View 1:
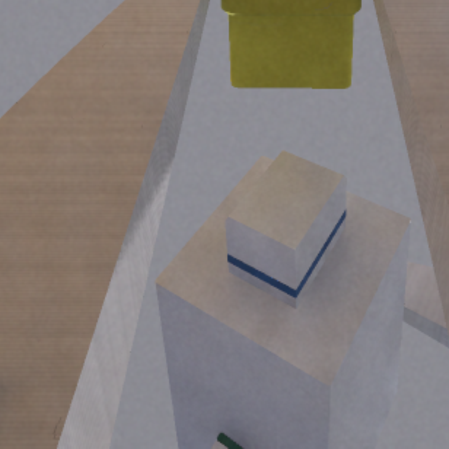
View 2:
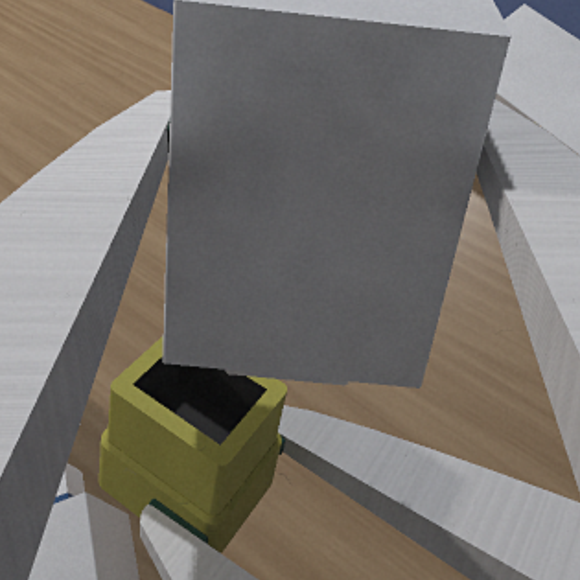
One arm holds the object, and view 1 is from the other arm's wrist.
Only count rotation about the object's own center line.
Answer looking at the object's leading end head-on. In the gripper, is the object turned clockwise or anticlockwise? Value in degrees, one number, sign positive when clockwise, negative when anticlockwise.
0
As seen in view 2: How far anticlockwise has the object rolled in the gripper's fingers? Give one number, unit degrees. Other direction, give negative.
0
